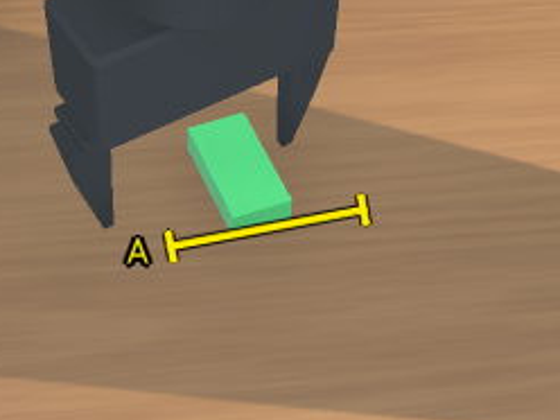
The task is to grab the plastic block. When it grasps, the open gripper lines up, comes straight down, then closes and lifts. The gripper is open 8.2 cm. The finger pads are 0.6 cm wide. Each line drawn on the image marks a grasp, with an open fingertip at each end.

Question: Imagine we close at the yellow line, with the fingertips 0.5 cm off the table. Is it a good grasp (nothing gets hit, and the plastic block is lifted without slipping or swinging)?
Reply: No
